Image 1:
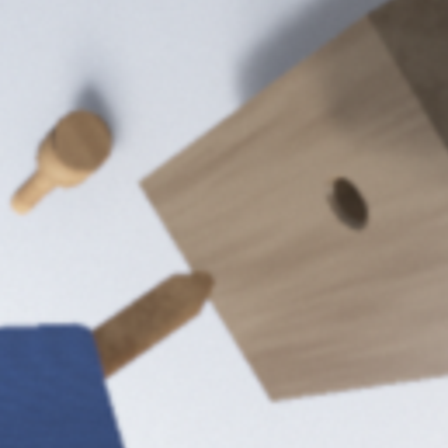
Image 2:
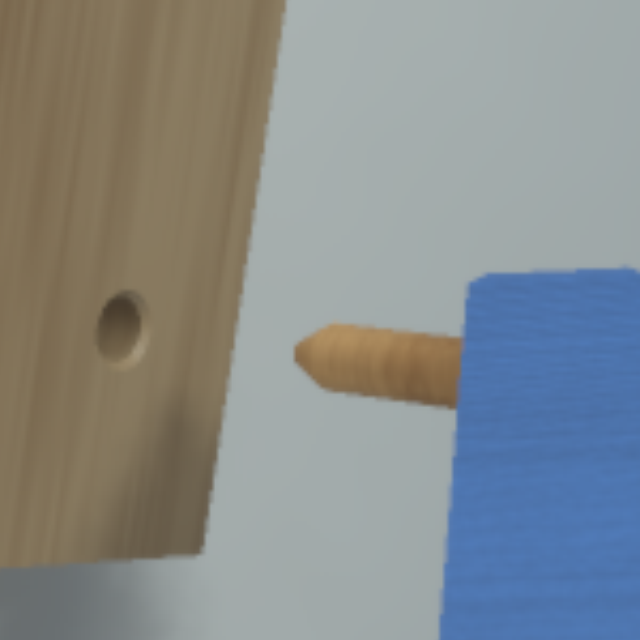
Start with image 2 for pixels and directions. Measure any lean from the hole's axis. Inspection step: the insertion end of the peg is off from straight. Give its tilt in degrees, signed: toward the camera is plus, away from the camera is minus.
-3°
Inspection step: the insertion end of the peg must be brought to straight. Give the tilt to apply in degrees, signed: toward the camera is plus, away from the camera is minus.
3°
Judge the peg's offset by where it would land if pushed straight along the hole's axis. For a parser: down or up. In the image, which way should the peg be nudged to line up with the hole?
down
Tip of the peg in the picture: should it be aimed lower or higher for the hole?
higher
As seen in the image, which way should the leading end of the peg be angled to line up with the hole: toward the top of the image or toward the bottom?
top
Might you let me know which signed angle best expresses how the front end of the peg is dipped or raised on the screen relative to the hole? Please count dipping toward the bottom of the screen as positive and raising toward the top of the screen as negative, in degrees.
+3°
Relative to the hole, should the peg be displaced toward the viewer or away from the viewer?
Toward the viewer
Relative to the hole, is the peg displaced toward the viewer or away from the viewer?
Away from the viewer
